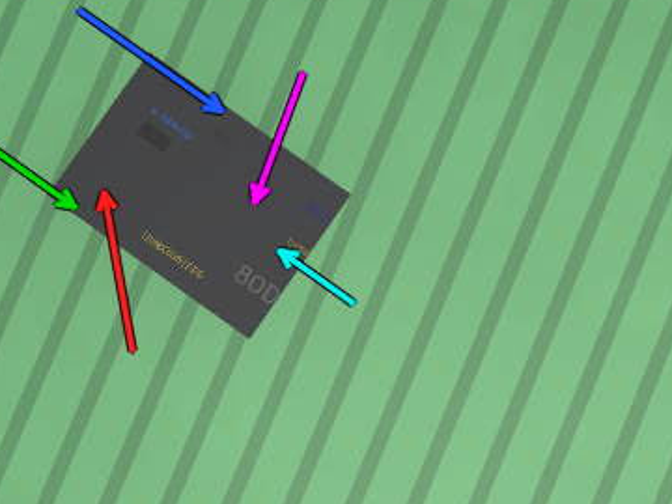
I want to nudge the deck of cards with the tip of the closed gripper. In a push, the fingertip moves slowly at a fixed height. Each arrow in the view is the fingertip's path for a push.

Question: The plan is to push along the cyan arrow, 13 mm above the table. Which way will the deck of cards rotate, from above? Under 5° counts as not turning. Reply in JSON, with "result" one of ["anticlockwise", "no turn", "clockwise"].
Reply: {"result": "no turn"}
